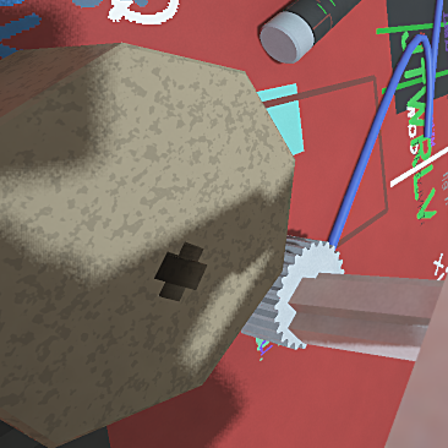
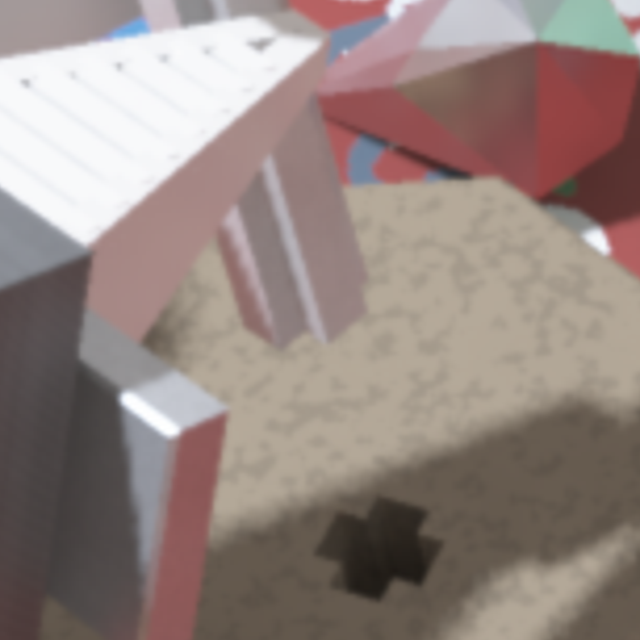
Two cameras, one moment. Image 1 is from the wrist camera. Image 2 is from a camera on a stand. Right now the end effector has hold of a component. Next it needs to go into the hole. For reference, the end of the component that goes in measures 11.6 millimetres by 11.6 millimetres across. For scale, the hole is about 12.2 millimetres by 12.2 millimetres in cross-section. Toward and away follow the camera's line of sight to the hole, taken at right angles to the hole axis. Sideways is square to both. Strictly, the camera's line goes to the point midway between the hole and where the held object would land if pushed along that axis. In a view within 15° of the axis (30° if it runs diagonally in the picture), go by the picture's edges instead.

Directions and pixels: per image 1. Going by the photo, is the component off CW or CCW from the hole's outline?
It's off 20° CW.
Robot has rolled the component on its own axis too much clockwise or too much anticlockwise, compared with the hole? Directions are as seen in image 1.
clockwise
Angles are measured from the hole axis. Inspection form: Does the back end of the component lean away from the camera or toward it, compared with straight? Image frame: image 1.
The back end leans 6° toward the camera.
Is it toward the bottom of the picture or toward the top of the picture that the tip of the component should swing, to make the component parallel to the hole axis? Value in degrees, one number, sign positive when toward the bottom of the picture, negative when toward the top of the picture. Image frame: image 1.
-5
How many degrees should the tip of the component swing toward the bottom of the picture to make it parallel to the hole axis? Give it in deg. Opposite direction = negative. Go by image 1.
-5
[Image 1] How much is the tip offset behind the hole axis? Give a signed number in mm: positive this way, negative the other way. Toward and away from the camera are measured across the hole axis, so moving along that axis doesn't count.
-1
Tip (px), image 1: (311,306)
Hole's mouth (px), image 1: (182,271)
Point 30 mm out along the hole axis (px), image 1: (277,294)
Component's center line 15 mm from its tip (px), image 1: (371,313)
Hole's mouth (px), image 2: (379,548)
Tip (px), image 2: (306,304)
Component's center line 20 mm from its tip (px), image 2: (260,148)
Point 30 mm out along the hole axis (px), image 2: (334,366)
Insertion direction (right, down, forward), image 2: [0.08, 0.61, 0.79]
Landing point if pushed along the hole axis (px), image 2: (368,551)
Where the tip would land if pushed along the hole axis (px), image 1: (177,273)
